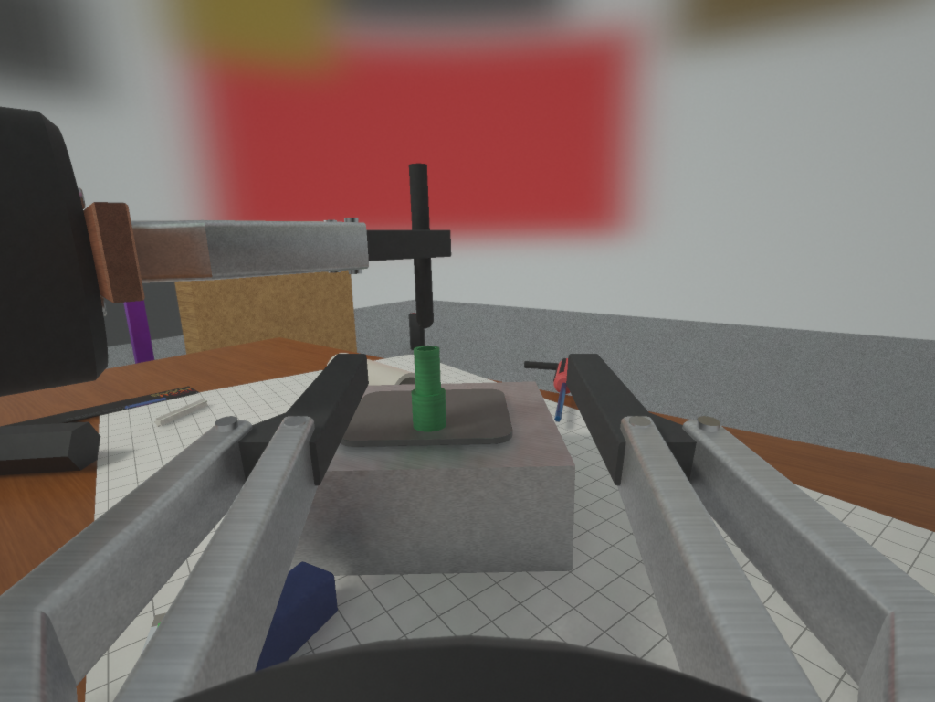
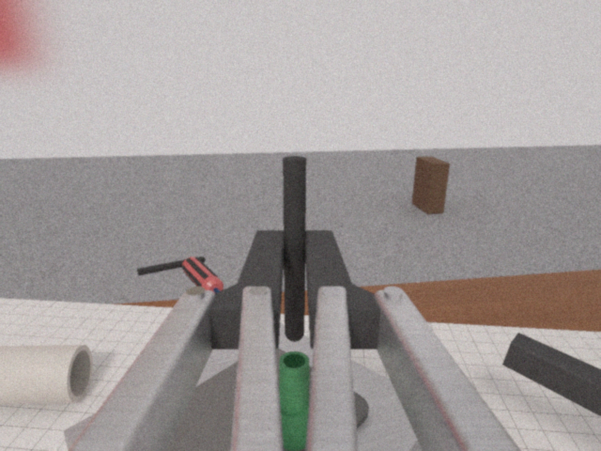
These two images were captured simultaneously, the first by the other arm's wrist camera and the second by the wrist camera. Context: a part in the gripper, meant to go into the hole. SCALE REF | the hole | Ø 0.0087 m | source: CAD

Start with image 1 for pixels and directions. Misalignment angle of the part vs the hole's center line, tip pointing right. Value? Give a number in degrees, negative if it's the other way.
0
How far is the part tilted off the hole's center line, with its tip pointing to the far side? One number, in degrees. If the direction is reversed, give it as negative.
0
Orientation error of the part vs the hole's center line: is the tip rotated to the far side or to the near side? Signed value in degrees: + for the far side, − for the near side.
0
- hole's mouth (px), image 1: [426, 348]
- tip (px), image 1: [425, 328]
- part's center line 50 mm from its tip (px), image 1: [420, 212]
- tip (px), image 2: [294, 339]
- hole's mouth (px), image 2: [294, 360]
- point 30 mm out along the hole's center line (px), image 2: [294, 291]
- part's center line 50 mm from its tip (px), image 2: [294, 214]
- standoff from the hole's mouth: 9 mm
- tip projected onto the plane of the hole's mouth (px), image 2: [294, 360]
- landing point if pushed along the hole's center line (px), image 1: [426, 348]
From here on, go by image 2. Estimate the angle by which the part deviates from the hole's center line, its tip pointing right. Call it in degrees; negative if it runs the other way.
0
